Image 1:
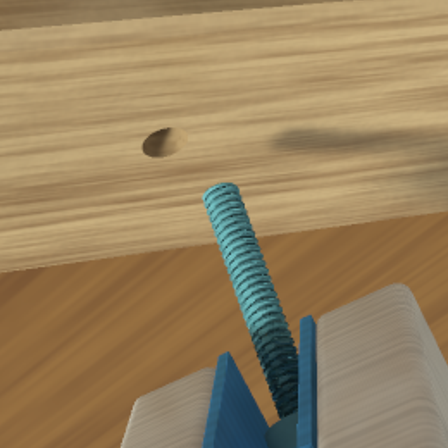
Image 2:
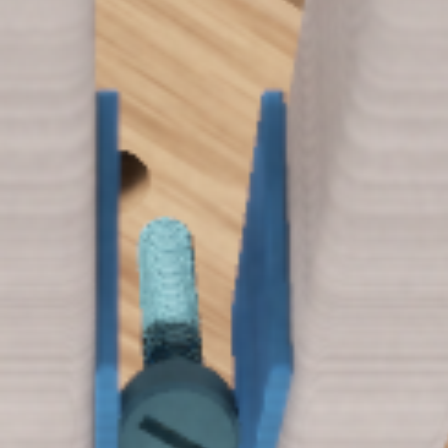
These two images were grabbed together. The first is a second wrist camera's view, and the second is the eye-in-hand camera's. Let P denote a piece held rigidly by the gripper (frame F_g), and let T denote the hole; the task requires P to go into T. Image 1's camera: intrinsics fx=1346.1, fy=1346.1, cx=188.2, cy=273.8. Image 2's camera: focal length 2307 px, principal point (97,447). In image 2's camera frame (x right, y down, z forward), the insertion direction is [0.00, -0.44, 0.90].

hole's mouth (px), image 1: (165,142)
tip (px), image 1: (219,192)
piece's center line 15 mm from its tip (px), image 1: (264,316)
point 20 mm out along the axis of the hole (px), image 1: (217,301)
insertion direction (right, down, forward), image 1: [-0.27, -0.83, 0.50]
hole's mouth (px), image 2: (116,182)
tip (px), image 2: (165,241)
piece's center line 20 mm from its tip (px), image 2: (173,365)
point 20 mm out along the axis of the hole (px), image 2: (118,284)
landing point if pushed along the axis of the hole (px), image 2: (162,205)
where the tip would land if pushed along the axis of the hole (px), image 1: (200,136)
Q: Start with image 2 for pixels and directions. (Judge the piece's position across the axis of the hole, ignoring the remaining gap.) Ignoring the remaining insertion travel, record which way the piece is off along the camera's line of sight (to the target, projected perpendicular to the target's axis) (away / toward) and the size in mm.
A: Away, 2.0 mm
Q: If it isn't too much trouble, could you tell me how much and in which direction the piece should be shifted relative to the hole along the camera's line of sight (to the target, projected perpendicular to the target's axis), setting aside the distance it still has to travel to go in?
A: 2.0 mm toward the camera
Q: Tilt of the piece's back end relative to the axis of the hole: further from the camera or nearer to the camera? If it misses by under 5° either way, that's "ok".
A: ok
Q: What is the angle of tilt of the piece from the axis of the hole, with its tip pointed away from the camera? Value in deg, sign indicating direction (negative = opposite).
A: -2
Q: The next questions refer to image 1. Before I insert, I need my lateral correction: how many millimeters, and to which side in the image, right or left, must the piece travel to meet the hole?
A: 3.7 mm, left
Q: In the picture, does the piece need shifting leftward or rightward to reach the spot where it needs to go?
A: It needs shifting leftward.
